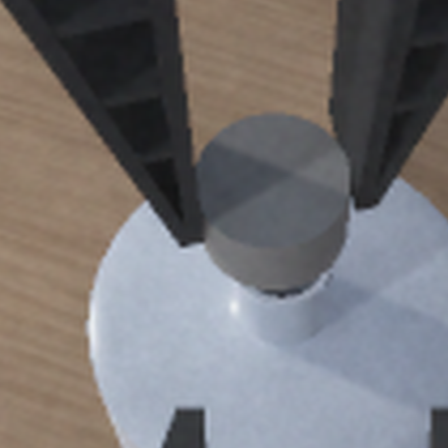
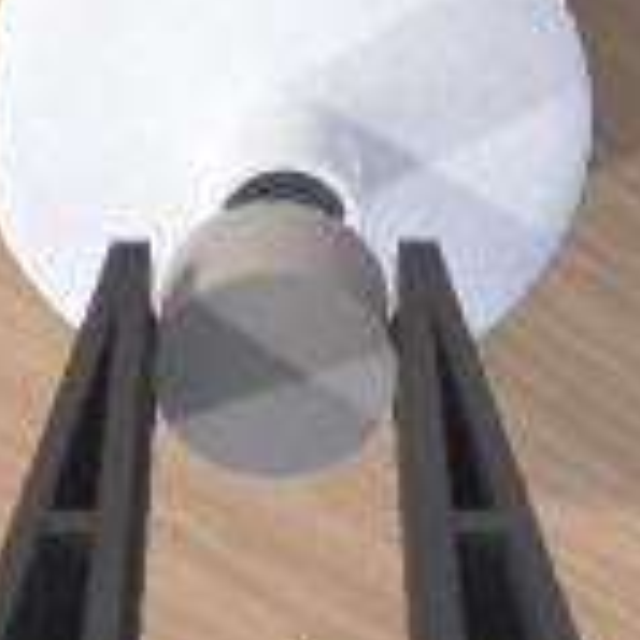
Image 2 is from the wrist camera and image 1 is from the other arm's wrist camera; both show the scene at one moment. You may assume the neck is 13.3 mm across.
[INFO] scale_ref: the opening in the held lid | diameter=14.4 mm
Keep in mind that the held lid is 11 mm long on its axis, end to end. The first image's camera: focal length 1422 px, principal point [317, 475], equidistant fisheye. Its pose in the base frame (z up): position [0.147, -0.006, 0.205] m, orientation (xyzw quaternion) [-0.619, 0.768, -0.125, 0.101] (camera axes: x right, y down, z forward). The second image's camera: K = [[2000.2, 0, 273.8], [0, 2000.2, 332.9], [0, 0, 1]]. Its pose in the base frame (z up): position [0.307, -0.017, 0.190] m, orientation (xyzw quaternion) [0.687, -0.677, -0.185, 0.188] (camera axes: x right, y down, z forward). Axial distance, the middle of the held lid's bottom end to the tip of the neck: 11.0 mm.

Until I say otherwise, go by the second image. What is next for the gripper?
Shift the held lid 0.9 mm to the right and 0.7 mm toward the viewer. Then guide it straight on.
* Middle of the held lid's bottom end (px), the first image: [274, 225]
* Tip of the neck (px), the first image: [282, 259]
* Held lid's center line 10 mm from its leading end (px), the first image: [272, 184]
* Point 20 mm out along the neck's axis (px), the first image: [278, 181]
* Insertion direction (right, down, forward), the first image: [0.00, 0.32, 0.95]
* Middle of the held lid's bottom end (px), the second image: [274, 301]
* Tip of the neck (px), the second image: [284, 228]
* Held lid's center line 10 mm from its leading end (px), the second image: [274, 369]
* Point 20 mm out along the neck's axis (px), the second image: [285, 353]
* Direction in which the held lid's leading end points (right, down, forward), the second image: [0.00, -0.52, 0.86]
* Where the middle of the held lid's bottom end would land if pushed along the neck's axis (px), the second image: [274, 236]
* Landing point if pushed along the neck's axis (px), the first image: [276, 265]
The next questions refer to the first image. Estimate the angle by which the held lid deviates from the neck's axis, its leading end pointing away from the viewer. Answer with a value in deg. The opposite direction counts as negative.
0
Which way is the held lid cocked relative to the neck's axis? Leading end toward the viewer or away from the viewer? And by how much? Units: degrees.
0 degrees
